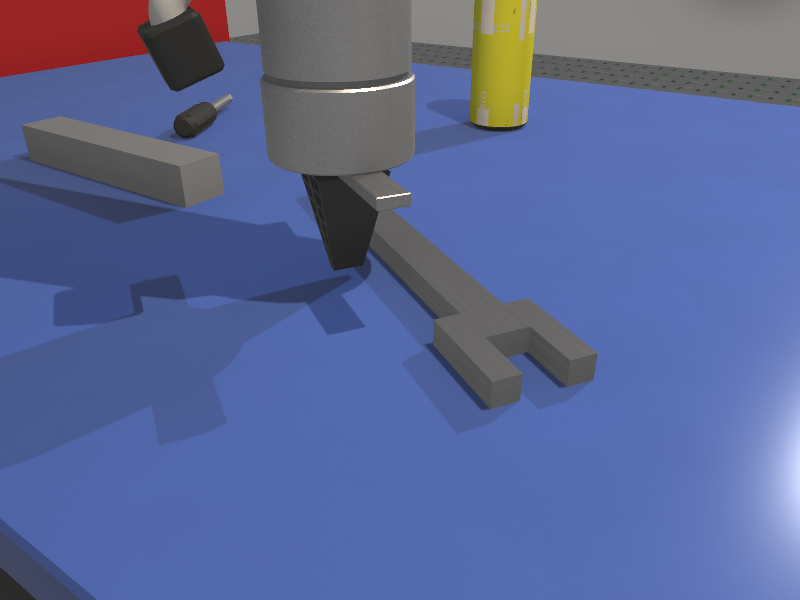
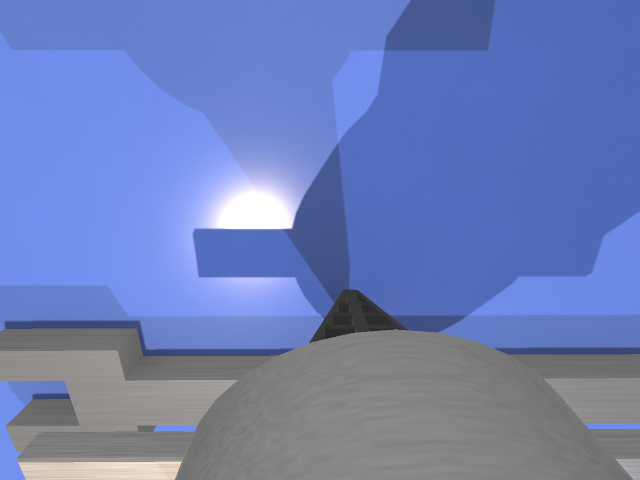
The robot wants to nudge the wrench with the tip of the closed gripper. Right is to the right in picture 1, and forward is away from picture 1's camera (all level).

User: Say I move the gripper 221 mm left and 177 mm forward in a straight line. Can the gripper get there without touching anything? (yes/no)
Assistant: no
